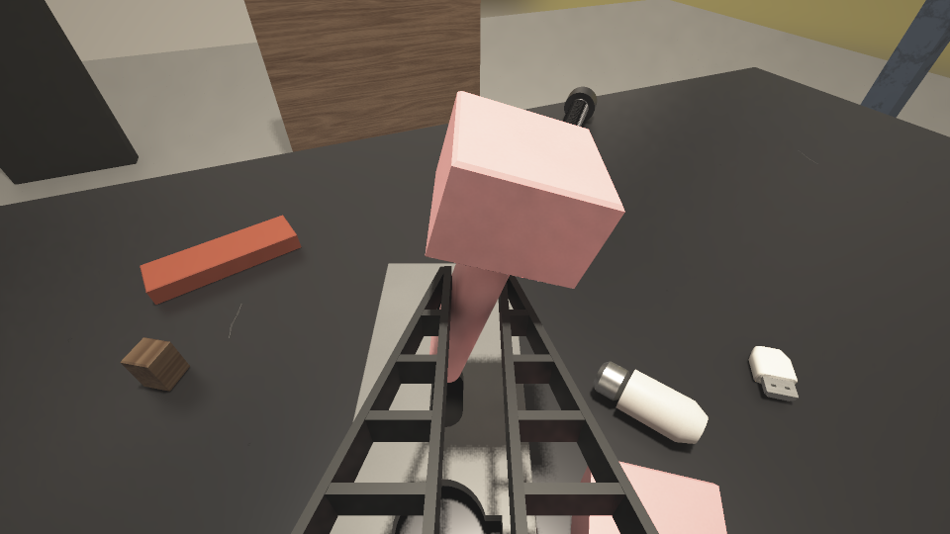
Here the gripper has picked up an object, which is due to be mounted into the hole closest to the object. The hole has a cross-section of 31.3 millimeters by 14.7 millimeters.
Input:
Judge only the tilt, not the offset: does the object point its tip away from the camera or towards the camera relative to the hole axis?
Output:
Away
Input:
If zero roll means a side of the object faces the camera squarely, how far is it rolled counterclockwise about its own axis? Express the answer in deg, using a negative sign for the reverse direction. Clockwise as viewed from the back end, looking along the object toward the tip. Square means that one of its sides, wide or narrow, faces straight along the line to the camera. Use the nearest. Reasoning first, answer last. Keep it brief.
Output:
Across its tip, its midline runs from (430, 347) to (461, 352)
Square to the camera, that would run from (431, 343) to (460, 356)
So it's rolled about 16° counterclockwise
So: 16
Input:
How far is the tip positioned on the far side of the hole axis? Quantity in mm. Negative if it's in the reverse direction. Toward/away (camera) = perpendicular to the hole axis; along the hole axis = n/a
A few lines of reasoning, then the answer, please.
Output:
Tip at (445, 350), hole at (447, 393)
Gap along the axis ≈ 32.3 mm
Pushed straight in, it lands at (449, 392)
Its miss has a component of 1.2 px away from the camera
Scale that way ≈ 1.98 px/mm
Offset = 1.2 / 1.98 = 0.6 mm
So: 0.6
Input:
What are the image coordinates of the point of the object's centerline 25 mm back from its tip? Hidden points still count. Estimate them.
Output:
(462, 310)
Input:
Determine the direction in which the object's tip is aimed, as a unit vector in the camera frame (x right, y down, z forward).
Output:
[-0.29, 0.70, 0.65]
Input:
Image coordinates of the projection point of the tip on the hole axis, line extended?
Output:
(443, 351)
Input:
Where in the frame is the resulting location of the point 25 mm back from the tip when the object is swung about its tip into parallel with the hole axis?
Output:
(442, 308)
